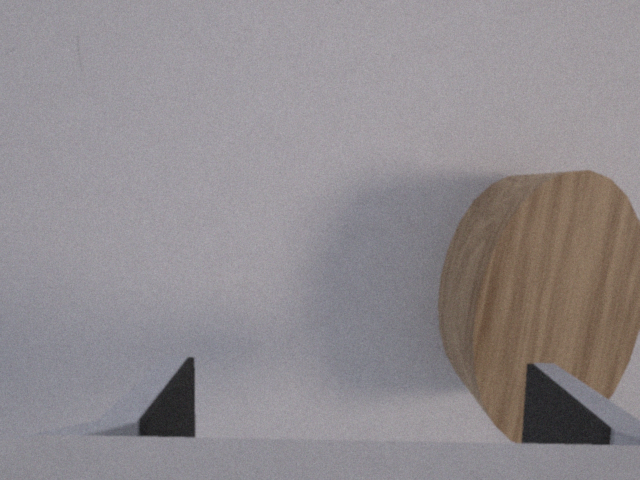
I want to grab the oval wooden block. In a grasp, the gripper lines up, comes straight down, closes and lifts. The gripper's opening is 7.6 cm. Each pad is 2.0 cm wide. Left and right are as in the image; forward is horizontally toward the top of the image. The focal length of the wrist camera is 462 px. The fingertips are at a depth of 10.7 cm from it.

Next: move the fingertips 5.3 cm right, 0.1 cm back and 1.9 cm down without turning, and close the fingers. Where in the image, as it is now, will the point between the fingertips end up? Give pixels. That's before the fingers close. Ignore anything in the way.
(546, 374)

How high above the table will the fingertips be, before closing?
3.4 cm

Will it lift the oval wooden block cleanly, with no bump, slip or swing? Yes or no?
Yes
